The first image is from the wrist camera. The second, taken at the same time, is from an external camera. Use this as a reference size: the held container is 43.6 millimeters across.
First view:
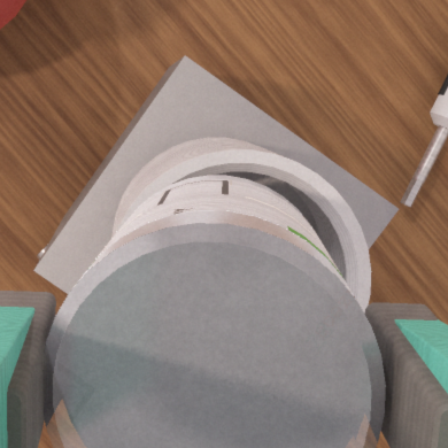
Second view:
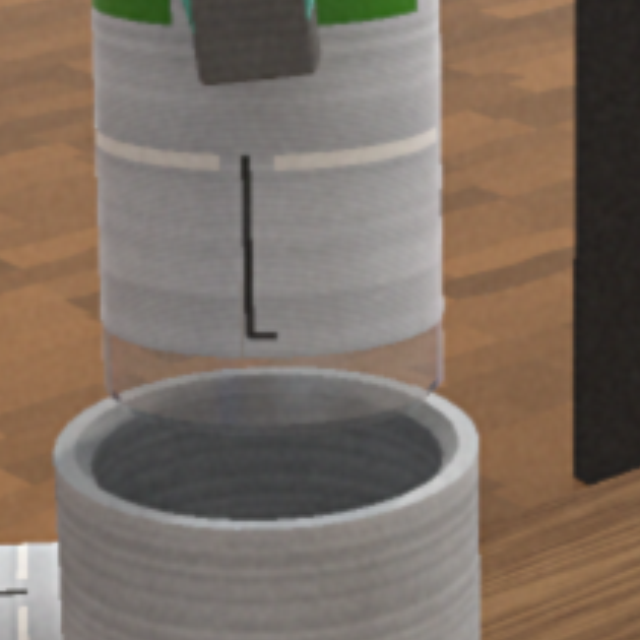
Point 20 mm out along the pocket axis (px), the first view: (251, 304)
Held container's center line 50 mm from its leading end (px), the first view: (211, 353)
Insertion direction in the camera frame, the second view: [0.01, 0.96, 0.30]
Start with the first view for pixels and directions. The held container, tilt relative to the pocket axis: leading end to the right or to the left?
Right
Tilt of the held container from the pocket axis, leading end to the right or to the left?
Right
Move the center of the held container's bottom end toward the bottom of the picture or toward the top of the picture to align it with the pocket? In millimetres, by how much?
Down, 1 mm
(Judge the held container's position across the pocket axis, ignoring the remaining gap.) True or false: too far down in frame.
False
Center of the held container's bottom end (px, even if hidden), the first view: (216, 282)
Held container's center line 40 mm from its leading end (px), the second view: (267, 86)
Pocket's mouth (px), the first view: (238, 281)
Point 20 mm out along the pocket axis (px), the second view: (262, 295)
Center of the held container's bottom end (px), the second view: (274, 392)
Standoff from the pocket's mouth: 5 mm
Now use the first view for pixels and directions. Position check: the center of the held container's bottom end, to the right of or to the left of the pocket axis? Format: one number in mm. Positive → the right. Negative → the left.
-5
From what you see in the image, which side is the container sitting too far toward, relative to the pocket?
The left
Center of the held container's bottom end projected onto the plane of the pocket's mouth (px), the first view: (214, 277)
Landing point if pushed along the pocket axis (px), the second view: (275, 428)
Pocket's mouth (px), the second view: (266, 443)
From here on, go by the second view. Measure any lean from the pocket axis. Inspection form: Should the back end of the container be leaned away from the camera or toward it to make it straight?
The back end should be leaned 6° toward the camera.
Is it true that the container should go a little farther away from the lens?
No
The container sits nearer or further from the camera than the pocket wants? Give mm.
Further, 5 mm.
